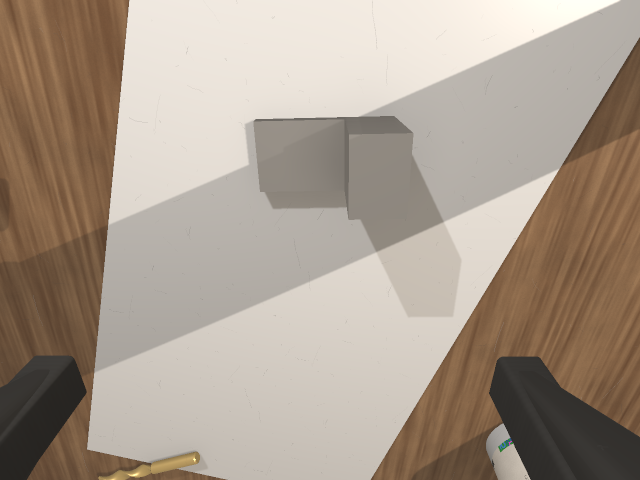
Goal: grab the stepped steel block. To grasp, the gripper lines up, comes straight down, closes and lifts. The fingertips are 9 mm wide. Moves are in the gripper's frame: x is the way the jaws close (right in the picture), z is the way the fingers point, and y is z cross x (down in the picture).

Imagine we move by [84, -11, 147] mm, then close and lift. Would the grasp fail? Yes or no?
Yes

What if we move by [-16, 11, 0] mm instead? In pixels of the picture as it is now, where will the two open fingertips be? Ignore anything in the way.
[33, 407] and [419, 409]

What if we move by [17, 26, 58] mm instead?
[224, 314] and [465, 314]

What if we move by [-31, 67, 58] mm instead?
[130, 390] and [344, 391]

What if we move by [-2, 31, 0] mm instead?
[104, 460] and [461, 462]

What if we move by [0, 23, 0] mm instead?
[107, 441] and [475, 443]

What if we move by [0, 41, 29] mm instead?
[162, 400] and [437, 401]

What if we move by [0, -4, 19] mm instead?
[116, 312] and [468, 312]
